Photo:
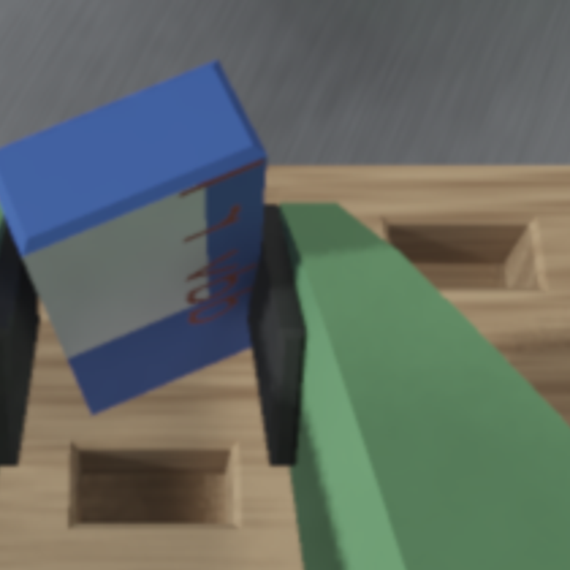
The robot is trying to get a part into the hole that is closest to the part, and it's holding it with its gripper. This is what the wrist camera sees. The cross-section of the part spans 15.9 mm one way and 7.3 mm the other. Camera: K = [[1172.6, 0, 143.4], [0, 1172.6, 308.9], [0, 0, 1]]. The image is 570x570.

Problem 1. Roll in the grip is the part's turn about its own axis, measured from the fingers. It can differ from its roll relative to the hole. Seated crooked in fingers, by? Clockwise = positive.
-23°
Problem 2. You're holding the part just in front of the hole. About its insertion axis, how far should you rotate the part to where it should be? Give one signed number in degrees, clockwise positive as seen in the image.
+23°
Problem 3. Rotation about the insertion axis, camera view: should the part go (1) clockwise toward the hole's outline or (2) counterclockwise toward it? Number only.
1
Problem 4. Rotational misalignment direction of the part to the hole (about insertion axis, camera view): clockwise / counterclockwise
counterclockwise
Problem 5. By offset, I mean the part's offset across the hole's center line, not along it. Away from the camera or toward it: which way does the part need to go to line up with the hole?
toward
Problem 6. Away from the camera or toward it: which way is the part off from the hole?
away
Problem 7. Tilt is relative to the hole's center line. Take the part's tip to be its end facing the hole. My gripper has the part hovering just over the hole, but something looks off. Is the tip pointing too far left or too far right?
Too far right.
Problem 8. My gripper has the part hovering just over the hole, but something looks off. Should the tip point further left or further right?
Further left.
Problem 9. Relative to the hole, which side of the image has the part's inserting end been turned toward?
Right
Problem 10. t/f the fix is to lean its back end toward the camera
false
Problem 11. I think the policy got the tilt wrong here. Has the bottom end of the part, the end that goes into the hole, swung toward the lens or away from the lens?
away
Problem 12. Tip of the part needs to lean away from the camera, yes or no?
No
